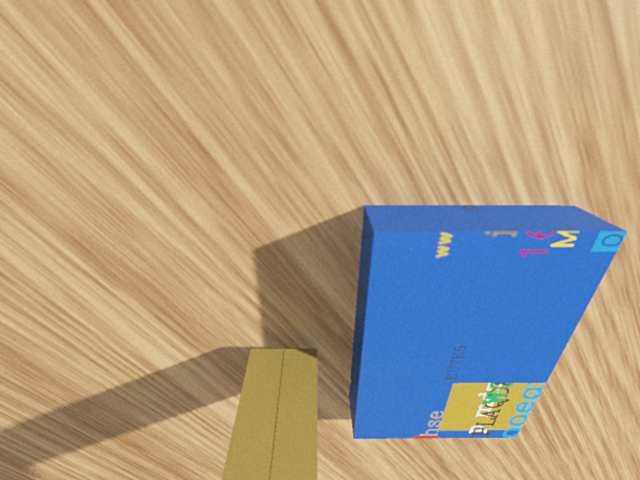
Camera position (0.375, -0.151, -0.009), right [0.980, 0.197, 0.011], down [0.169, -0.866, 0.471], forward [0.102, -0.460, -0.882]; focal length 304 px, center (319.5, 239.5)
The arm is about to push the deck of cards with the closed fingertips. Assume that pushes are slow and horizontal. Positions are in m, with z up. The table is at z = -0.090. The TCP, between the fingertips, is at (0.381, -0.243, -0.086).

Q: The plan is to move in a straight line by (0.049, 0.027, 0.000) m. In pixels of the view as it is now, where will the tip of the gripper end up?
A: (440, 325)

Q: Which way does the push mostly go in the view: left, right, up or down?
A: right

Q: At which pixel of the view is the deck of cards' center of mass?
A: (450, 336)

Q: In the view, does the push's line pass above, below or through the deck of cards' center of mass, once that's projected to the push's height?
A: Through it

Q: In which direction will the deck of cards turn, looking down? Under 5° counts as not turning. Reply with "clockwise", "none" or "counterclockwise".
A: none

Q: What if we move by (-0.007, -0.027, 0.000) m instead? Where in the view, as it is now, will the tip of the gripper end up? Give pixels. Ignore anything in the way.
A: (259, 405)

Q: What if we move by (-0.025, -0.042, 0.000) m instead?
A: (210, 423)
